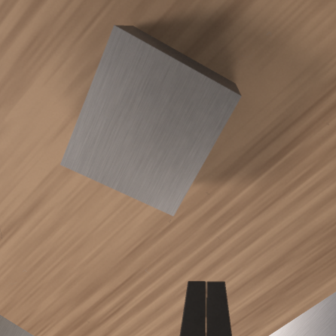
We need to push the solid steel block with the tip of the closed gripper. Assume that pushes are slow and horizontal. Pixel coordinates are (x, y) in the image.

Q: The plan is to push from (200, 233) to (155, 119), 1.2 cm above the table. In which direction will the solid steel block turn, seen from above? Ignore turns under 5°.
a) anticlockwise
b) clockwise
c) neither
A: b
